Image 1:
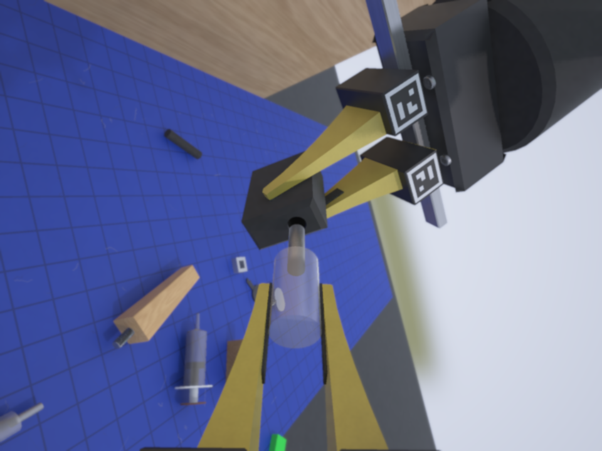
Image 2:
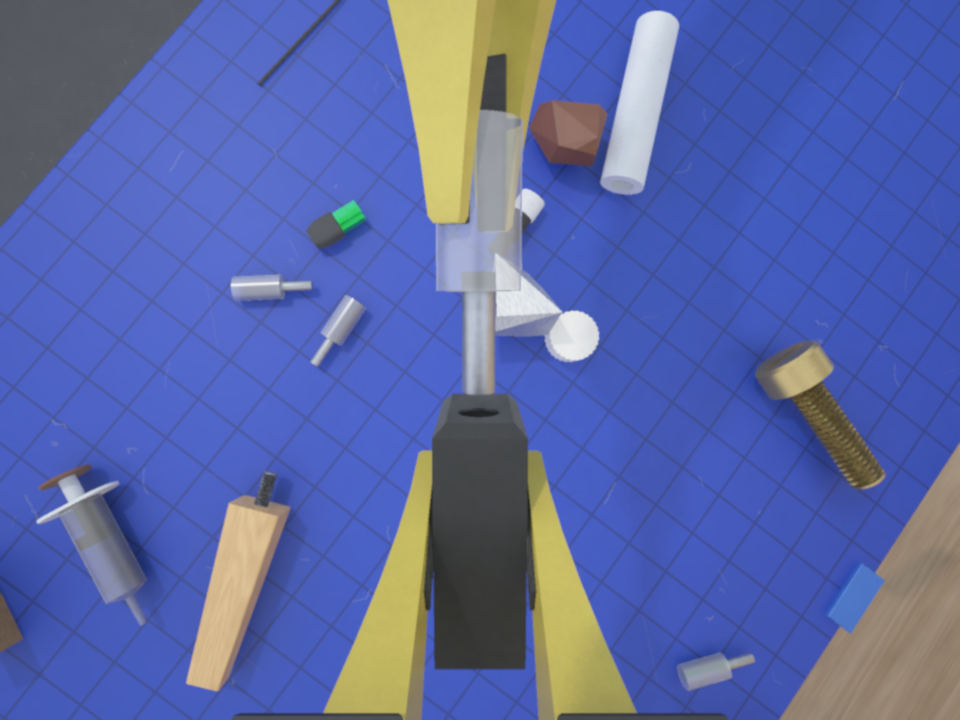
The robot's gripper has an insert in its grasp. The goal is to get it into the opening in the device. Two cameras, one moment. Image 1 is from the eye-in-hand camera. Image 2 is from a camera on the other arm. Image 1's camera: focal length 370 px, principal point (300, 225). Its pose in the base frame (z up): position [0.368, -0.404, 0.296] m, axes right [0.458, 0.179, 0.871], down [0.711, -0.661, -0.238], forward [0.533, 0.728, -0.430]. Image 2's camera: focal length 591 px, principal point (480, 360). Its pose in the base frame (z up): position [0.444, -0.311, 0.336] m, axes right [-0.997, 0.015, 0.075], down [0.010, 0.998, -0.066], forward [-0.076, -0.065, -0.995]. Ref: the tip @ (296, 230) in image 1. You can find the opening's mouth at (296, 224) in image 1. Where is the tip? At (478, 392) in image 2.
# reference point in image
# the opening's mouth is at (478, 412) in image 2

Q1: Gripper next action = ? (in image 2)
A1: It's lined up and straight, so push it straight in.

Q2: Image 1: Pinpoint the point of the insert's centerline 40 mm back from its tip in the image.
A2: (295, 324)

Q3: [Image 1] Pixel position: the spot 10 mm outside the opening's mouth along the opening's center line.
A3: (296, 242)

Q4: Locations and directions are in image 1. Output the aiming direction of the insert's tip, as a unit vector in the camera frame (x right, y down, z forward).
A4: [0.00, -0.60, 0.80]

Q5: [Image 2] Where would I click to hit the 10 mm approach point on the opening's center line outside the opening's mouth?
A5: (478, 352)

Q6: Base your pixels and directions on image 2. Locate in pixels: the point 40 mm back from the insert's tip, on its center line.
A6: (478, 139)

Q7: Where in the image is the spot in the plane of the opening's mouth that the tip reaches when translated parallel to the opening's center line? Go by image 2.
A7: (478, 412)

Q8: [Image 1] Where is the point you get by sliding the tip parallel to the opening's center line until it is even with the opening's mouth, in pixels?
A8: (296, 224)
